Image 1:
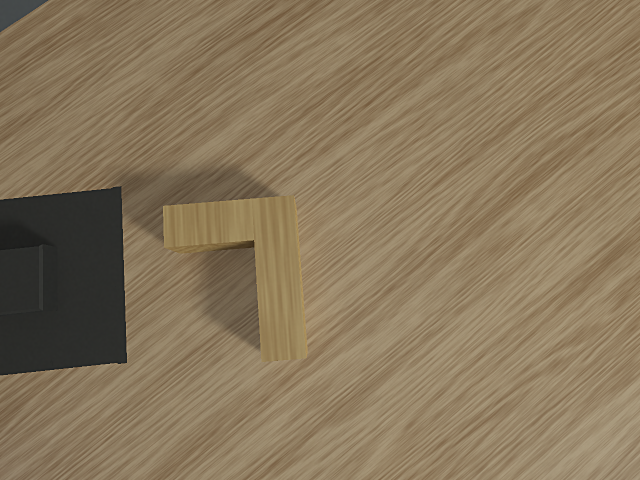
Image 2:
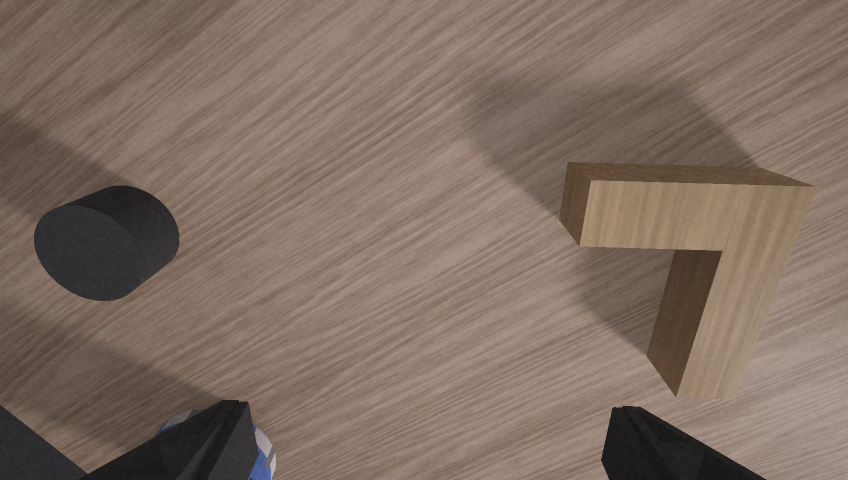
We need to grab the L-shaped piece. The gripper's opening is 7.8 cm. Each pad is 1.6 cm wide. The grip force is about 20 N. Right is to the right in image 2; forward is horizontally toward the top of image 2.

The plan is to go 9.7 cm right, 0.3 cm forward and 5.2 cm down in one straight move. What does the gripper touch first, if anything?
Nothing
